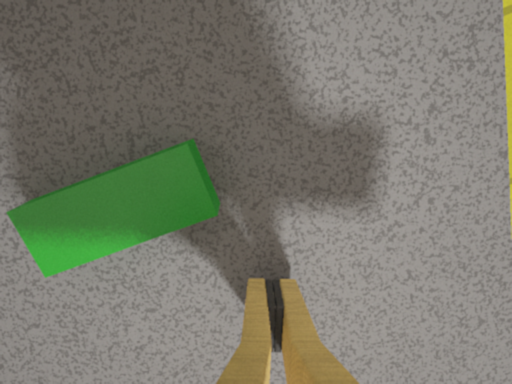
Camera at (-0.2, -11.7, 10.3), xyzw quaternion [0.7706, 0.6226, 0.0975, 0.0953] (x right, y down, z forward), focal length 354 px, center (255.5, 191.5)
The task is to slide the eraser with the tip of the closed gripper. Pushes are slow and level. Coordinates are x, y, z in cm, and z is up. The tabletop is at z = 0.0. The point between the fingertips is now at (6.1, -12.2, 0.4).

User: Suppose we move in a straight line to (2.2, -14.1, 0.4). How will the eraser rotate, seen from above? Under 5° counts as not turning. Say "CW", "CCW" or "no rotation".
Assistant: CCW
